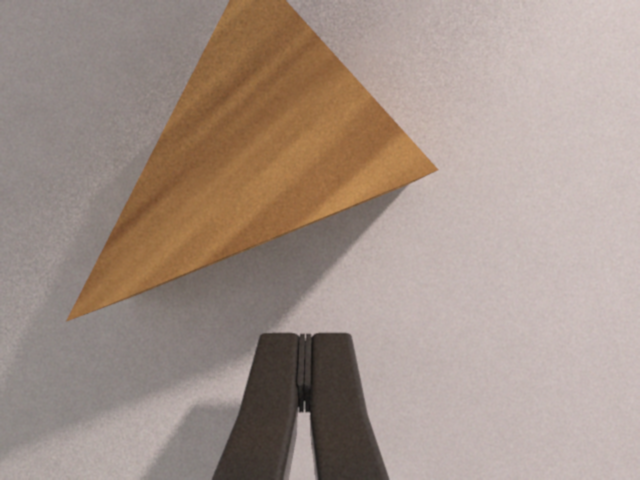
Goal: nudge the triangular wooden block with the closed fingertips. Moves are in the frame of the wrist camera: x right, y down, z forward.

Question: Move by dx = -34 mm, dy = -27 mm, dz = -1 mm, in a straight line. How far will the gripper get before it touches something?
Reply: About 24 mm
